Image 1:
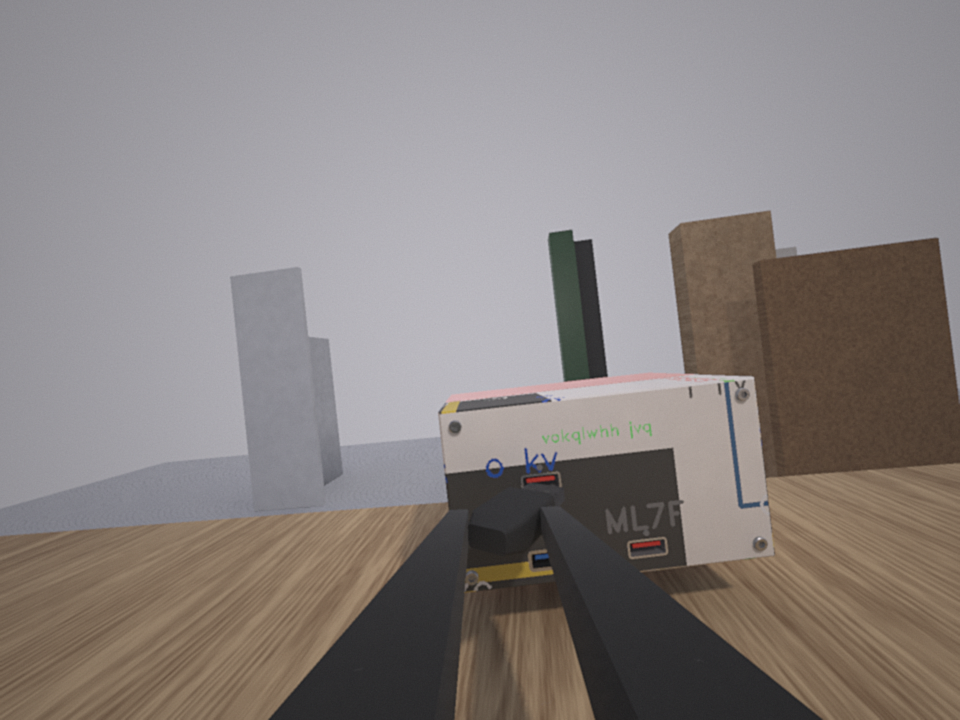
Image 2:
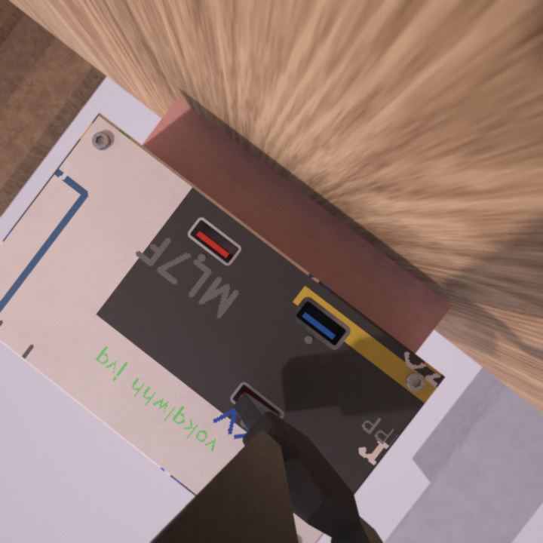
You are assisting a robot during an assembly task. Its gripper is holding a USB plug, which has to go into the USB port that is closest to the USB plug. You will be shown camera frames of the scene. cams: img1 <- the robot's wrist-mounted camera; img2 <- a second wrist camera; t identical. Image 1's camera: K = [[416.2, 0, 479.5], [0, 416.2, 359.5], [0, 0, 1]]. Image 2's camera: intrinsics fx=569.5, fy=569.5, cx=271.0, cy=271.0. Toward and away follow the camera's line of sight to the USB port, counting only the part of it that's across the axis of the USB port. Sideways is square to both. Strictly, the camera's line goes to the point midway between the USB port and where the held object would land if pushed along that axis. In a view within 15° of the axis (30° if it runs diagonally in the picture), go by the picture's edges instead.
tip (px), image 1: (546, 491)
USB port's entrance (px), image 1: (541, 482)
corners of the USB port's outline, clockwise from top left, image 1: (522, 477), (558, 473), (559, 487), (524, 491)
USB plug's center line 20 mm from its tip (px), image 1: (518, 514)
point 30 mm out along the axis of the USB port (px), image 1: (558, 513)
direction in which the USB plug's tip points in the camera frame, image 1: [0.54, -0.05, 0.84]
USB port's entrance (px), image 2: (257, 406)
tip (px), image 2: (255, 410)
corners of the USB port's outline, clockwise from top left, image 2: (243, 383), (282, 414), (270, 429), (231, 399)
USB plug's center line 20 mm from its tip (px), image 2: (291, 461)
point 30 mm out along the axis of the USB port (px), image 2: (247, 440)
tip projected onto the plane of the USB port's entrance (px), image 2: (257, 402)
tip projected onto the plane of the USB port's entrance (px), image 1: (542, 484)
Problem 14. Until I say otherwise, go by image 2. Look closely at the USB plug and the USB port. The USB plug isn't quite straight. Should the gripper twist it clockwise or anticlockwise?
anticlockwise
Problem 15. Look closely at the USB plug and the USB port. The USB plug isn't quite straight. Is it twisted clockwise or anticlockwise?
clockwise
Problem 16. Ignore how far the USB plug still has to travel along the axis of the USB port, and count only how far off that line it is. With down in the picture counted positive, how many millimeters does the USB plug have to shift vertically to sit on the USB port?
0.9 mm
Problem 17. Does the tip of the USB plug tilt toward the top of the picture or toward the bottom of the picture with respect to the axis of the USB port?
up
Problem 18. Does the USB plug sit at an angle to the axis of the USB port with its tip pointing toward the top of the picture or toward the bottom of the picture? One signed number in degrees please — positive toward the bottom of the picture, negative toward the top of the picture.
-19
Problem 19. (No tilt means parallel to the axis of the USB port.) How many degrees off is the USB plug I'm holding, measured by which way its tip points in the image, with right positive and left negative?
-26°
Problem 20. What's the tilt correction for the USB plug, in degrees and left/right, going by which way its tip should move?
26° right
